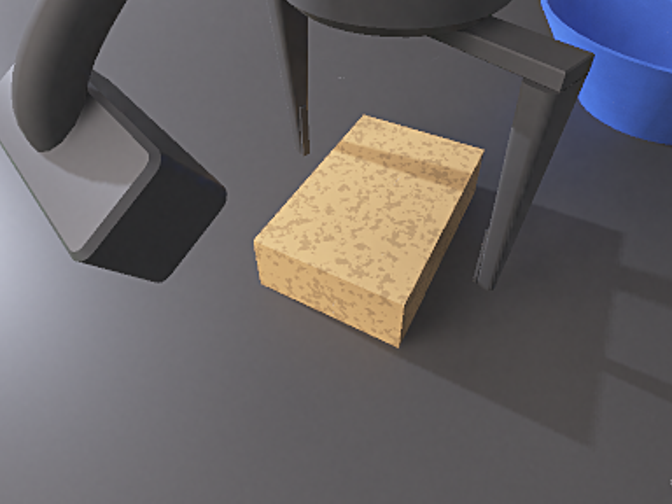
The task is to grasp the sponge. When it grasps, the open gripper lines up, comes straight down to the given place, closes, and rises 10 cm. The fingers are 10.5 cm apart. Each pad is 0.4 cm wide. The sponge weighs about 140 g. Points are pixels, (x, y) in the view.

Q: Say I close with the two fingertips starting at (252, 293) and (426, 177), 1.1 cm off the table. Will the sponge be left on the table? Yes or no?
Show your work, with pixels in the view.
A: Way in: a finger hits the sponge at (428, 148).
Answer: Yes
